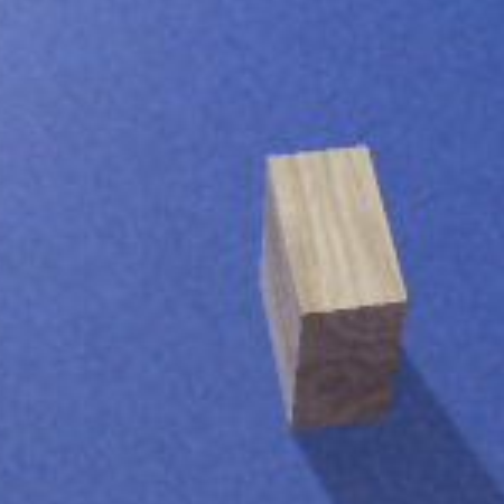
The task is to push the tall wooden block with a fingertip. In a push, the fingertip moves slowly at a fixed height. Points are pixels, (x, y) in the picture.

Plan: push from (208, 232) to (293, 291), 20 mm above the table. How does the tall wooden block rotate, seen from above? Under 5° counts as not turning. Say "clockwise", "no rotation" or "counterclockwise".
clockwise
